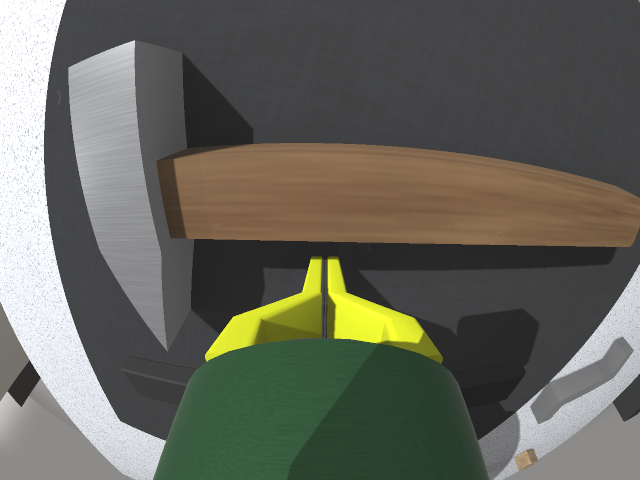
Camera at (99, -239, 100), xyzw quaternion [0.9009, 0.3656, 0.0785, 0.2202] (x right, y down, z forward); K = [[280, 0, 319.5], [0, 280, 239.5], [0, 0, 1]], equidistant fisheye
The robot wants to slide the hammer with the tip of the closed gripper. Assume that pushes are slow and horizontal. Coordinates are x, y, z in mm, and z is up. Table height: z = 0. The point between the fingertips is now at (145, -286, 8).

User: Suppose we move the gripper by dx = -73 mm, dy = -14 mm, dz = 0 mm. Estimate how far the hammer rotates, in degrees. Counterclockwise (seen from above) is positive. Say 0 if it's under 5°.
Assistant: 0

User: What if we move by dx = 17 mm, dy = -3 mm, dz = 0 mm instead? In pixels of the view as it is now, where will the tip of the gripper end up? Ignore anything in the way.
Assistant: (347, 306)

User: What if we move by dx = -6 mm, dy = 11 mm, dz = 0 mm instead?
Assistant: (333, 255)
